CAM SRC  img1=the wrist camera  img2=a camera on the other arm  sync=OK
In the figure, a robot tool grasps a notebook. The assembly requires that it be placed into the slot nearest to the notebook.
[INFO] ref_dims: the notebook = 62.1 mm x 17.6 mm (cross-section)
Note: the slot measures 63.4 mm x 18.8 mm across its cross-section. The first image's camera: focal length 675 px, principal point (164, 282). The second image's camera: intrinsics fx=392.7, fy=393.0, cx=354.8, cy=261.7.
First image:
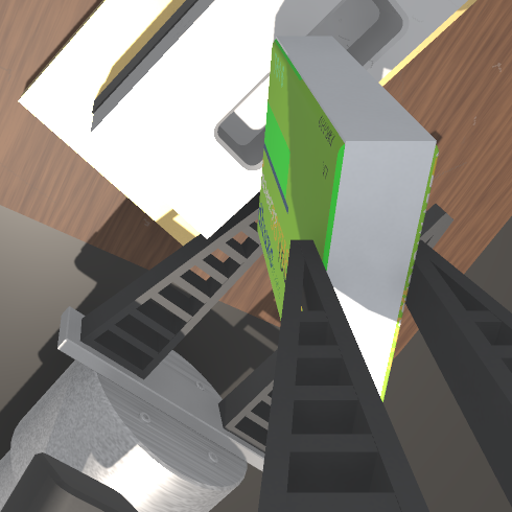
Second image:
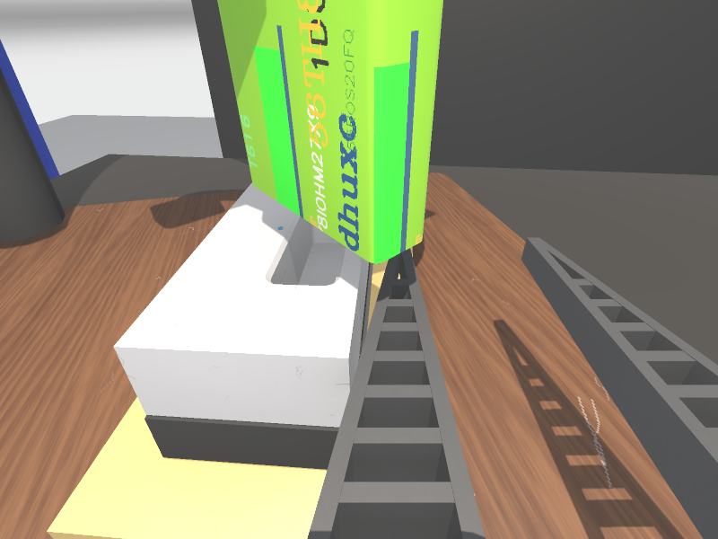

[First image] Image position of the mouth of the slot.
(308, 80)
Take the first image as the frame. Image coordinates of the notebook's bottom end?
(293, 143)
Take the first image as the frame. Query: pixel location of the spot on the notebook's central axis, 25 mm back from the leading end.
(308, 175)
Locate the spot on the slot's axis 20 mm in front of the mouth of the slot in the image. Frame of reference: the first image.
(324, 96)
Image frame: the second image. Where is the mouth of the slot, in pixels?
(318, 229)
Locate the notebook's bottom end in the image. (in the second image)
(326, 208)
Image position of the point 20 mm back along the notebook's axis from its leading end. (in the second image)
(321, 140)
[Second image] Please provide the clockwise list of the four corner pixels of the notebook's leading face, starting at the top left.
(250, 183), (294, 169), (426, 239), (375, 267)
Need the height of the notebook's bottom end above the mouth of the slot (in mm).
15
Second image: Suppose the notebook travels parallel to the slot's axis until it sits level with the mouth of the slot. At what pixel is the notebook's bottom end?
(329, 252)
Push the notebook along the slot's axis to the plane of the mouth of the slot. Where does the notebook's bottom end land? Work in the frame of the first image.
(283, 128)
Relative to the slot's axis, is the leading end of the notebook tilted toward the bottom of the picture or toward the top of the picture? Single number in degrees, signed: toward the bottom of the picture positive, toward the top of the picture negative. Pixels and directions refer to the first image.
-2
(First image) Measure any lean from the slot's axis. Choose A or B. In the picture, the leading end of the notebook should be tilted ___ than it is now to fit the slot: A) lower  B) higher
A
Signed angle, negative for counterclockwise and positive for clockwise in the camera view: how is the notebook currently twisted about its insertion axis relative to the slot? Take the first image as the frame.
-44°
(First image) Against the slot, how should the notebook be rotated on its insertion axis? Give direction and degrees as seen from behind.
Clockwise 44°
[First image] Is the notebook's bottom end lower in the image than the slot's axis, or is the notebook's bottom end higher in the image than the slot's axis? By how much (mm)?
15 mm lower
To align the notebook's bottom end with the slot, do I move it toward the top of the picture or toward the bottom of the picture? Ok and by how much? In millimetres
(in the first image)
15 mm up
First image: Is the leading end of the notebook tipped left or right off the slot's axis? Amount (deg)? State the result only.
2° right
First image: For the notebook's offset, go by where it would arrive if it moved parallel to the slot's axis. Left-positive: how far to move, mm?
-7 mm
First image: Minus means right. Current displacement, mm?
7 mm
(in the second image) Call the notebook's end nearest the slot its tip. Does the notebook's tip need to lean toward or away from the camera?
It needs to lean toward the camera.
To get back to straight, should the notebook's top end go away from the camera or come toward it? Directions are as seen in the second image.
Away
